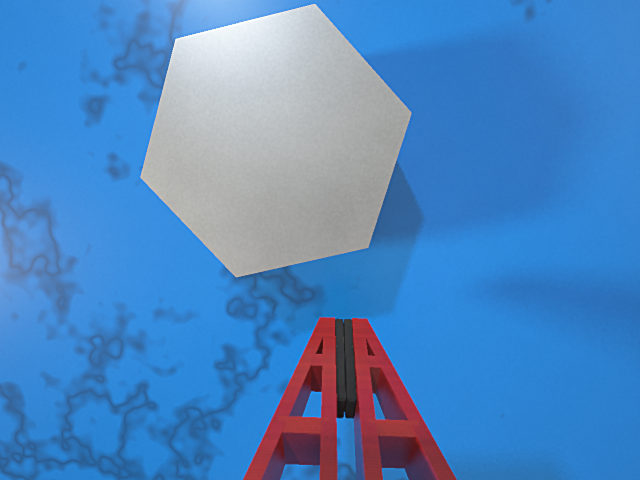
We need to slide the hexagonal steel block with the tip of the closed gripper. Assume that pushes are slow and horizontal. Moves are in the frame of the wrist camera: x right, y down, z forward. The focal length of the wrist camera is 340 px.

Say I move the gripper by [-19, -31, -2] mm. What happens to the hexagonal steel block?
It slides, and turns clockwise by about 15° (seen from above).
